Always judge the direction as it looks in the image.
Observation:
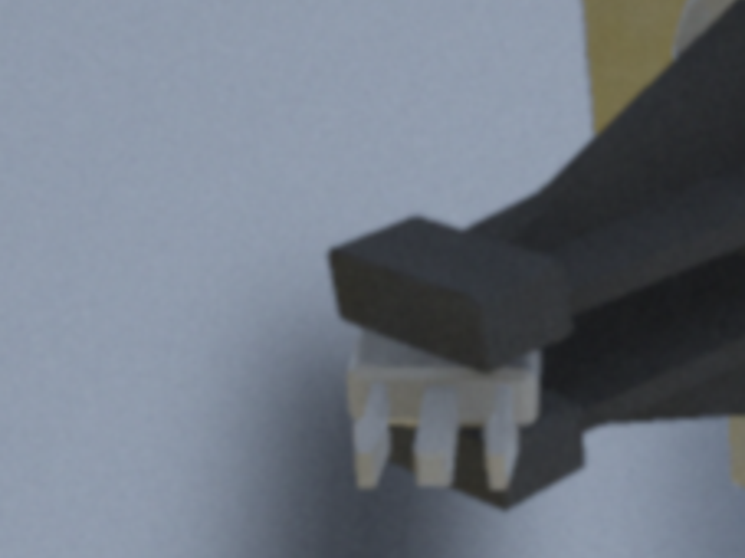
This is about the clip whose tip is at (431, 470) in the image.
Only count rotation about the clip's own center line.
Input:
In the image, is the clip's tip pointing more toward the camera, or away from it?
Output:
Toward

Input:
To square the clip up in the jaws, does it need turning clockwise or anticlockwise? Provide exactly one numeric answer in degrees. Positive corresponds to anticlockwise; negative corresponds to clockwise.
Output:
5

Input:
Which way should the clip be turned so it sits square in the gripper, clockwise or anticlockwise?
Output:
Anticlockwise
